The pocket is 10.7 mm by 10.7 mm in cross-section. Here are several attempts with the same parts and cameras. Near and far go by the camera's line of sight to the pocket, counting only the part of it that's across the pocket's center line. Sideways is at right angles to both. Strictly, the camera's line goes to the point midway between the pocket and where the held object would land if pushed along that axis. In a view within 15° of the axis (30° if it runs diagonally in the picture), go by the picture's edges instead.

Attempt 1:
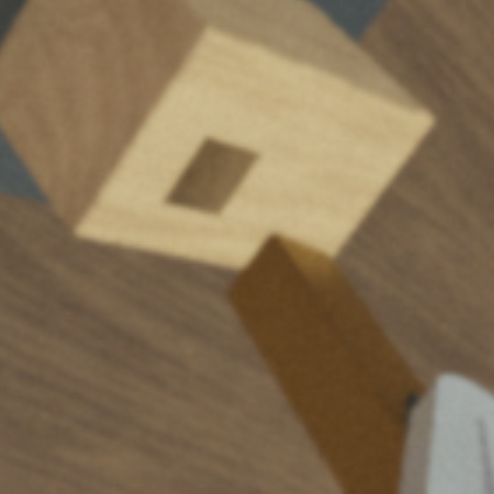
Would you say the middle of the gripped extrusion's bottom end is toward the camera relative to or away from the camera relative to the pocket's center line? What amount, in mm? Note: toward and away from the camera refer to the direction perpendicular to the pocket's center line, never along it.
Toward, 3 mm
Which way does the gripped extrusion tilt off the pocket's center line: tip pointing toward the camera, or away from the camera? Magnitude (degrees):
Away, 9°
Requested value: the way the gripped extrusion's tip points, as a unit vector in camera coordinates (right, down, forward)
[-0.44, -0.66, 0.61]

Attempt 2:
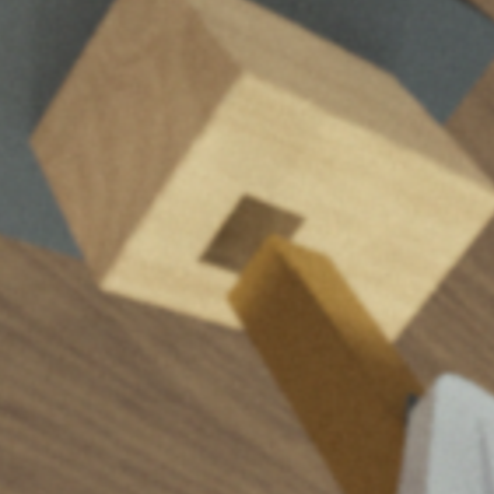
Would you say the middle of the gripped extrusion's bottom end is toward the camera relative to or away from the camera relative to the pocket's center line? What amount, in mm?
0 mm
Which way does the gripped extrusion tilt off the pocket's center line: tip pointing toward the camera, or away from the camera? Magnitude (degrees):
0°
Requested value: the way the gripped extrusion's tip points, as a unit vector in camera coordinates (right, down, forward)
[-0.44, -0.65, 0.62]

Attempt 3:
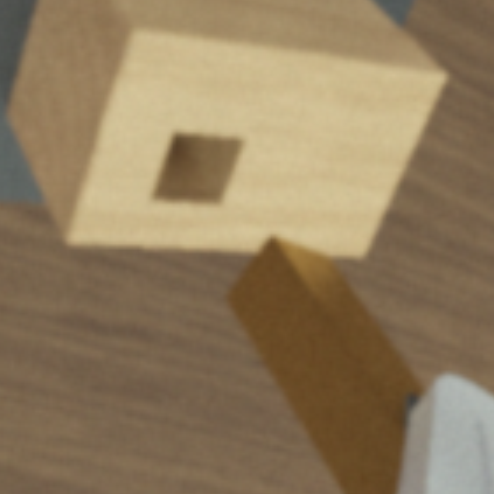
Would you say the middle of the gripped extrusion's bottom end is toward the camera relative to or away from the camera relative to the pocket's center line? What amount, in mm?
Away, 1 mm
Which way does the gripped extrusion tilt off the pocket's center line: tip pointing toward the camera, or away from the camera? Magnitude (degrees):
0°
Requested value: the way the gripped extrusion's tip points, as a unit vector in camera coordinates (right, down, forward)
[-0.44, -0.65, 0.62]

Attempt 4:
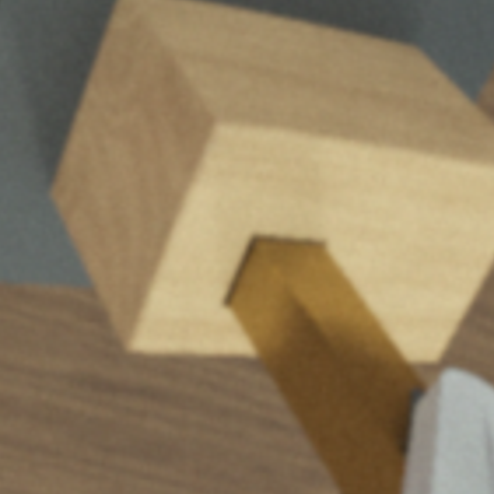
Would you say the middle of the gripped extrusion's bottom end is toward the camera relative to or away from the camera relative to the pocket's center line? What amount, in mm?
0 mm
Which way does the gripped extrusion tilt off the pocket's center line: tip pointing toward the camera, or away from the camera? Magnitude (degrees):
0°
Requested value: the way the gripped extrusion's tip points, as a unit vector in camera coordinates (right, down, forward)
[-0.44, -0.65, 0.62]

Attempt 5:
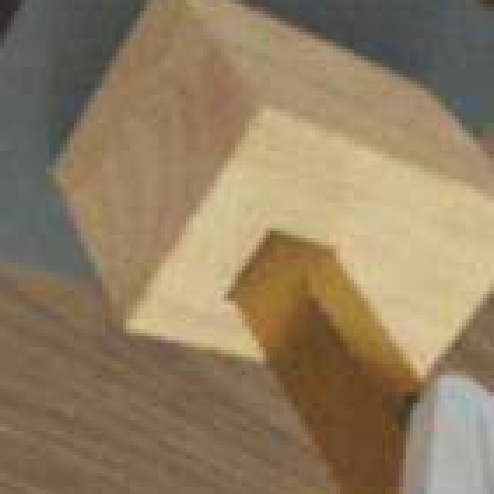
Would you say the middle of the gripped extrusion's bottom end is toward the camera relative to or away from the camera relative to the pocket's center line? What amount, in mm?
0 mm
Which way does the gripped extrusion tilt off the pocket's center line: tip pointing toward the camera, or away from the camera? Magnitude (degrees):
0°
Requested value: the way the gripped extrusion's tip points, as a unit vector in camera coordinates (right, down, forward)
[-0.42, -0.66, 0.62]

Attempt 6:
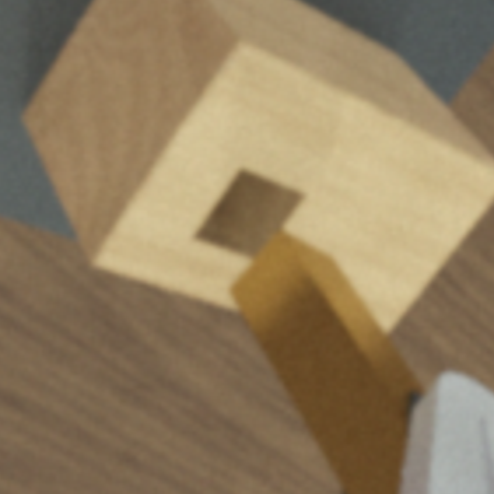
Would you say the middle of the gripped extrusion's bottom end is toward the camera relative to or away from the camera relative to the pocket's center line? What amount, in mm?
Away, 5 mm
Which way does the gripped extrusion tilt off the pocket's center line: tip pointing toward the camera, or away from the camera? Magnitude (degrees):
0°
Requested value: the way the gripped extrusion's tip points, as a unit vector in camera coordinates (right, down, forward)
[-0.42, -0.66, 0.62]

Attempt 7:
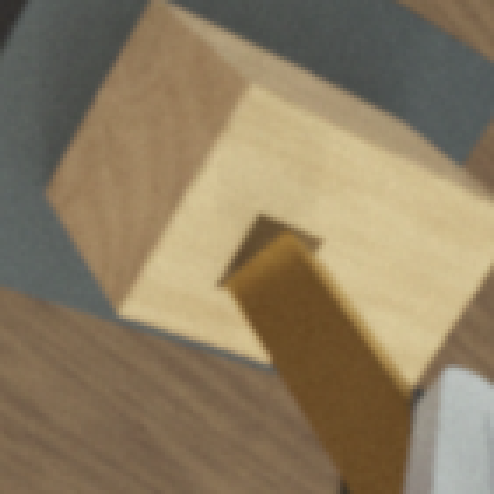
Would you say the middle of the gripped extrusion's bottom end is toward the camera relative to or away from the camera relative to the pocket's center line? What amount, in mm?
Toward, 1 mm
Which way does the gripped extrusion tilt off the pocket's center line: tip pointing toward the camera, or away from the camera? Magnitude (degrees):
Toward, 7°
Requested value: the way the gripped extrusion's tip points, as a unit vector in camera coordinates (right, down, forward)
[-0.44, -0.65, 0.62]

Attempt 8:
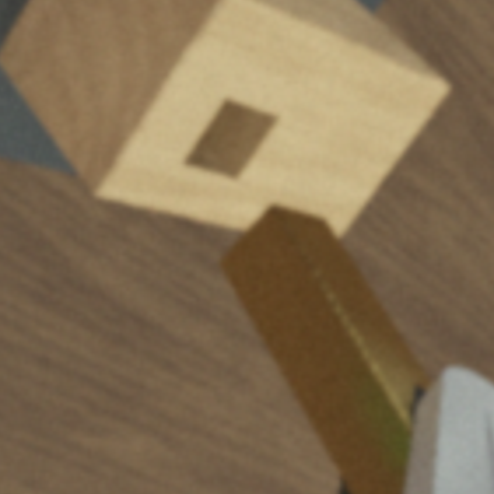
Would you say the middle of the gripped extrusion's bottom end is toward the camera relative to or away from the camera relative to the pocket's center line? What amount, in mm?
Toward, 10 mm
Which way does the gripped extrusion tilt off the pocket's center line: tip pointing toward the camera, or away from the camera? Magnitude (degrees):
Toward, 3°
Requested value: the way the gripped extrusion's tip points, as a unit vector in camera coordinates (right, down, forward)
[-0.47, -0.77, 0.43]
